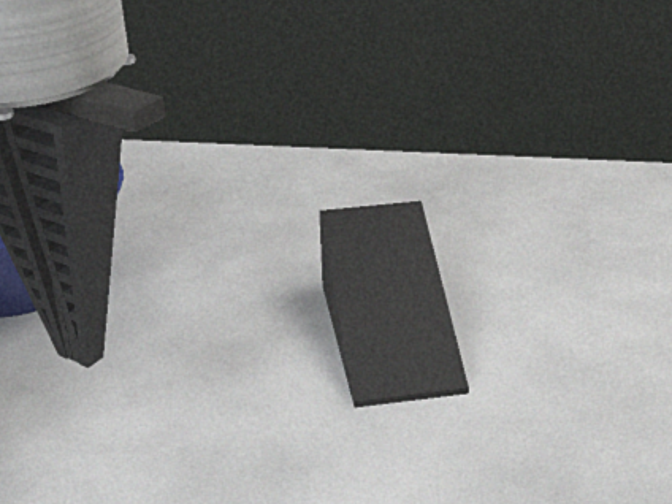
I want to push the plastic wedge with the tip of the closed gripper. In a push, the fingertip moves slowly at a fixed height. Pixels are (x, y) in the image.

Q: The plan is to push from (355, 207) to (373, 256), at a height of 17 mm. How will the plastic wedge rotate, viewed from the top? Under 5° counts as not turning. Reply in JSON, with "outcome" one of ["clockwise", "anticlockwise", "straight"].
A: {"outcome": "straight"}
